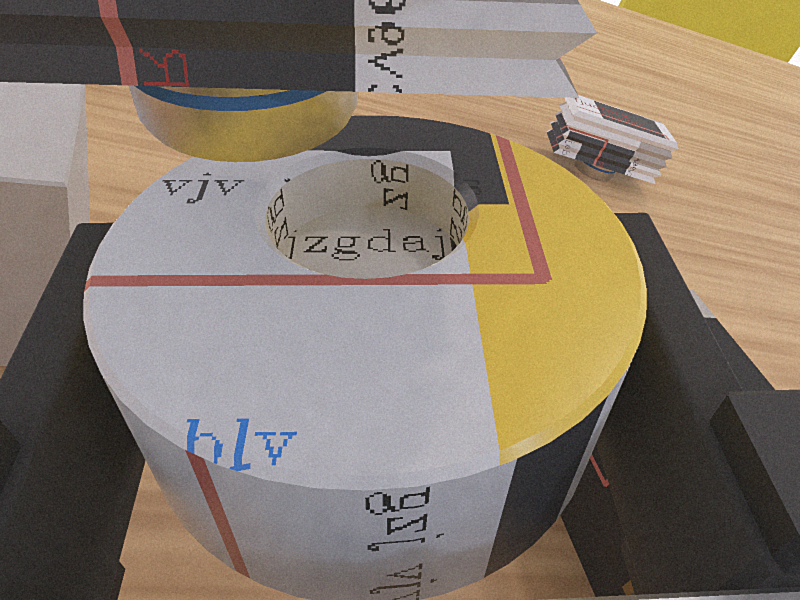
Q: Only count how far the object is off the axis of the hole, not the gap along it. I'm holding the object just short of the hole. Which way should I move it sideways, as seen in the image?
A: Right.

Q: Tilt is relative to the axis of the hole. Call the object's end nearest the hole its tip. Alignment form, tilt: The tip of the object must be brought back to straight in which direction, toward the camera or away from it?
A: The tip must be brought back 3° toward the camera.

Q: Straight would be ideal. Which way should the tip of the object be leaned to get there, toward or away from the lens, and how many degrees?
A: Toward the lens, 3°

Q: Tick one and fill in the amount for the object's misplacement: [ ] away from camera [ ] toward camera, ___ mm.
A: Away from camera, 4.7 mm

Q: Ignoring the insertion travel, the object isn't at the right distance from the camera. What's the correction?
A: Bring it closer to the camera.

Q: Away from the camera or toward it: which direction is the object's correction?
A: Toward the camera.
